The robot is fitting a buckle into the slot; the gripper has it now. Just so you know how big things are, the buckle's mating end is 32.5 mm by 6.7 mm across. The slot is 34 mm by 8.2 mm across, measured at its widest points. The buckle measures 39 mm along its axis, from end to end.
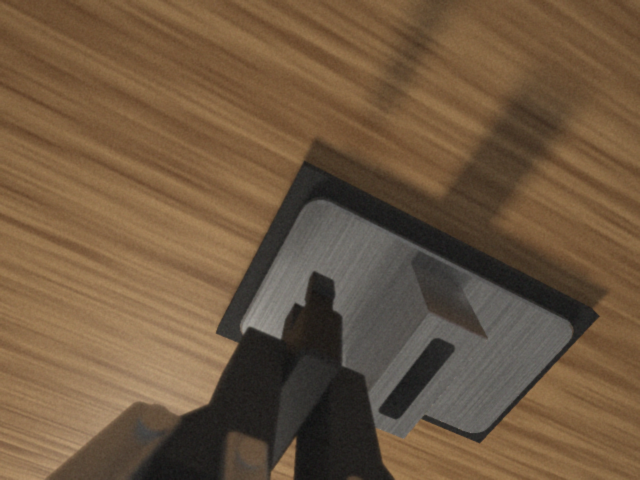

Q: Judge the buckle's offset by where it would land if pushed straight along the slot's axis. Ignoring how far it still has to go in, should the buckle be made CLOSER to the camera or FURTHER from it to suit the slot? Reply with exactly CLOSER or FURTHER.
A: FURTHER
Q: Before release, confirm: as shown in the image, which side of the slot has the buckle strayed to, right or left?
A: Left
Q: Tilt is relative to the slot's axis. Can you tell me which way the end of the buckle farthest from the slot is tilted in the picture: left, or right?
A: Left
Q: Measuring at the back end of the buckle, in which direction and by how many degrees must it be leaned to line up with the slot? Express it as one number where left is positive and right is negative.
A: -2.1°
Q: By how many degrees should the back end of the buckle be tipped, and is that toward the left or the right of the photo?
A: 2.1°, toward the right.
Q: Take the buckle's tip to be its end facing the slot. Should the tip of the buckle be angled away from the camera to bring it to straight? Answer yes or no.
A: no
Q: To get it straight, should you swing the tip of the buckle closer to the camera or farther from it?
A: closer
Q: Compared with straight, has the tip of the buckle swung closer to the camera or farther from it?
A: farther
